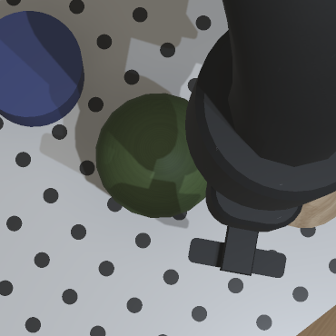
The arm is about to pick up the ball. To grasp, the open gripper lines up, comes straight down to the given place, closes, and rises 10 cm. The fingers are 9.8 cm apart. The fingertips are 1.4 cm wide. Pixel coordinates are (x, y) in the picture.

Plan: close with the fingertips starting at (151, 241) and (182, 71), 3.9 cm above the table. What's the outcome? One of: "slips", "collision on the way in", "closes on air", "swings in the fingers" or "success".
success
